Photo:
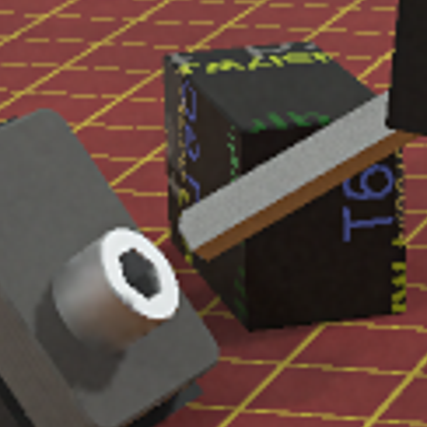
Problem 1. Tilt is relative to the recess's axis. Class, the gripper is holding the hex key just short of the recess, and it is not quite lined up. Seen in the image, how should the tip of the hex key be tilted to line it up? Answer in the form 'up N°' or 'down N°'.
down 5°

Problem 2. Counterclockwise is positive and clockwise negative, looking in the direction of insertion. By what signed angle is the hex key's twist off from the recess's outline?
+23°

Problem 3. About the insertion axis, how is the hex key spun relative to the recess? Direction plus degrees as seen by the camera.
CCW 23°

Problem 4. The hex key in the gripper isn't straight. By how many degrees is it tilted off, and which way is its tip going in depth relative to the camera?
10°, tip toward the camera
